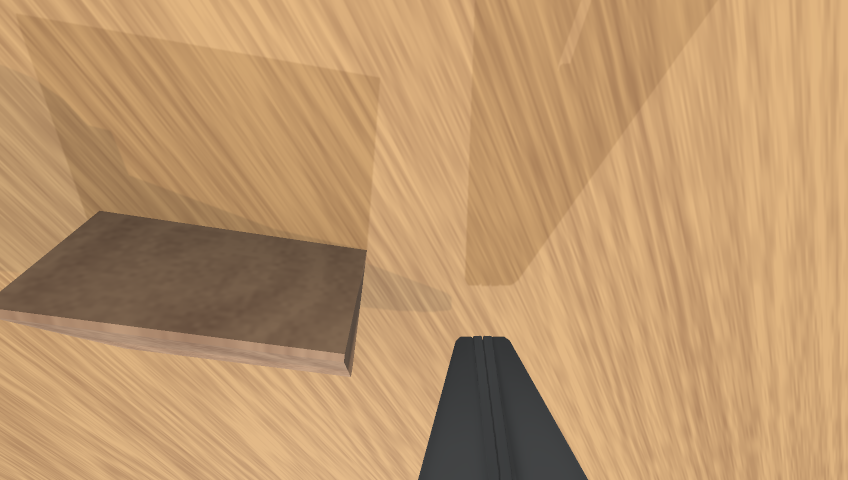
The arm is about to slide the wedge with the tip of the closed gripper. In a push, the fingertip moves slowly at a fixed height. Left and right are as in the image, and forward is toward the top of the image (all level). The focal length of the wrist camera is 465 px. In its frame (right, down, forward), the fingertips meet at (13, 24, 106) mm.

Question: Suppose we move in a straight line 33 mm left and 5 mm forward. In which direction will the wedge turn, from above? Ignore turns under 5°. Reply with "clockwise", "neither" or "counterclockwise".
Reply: neither
